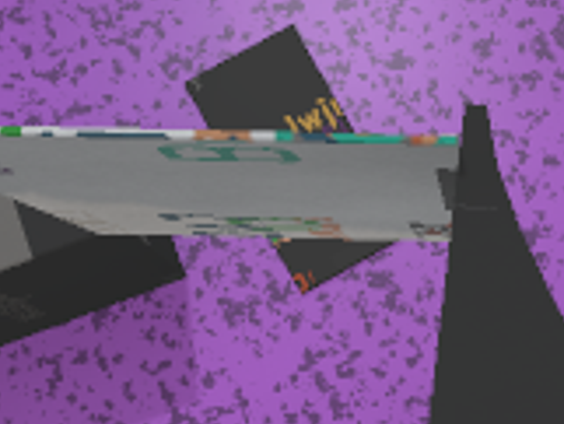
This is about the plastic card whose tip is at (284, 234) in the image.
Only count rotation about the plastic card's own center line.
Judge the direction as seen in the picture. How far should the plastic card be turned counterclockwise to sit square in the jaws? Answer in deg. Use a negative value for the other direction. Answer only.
-2
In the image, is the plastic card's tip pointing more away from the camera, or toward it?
away
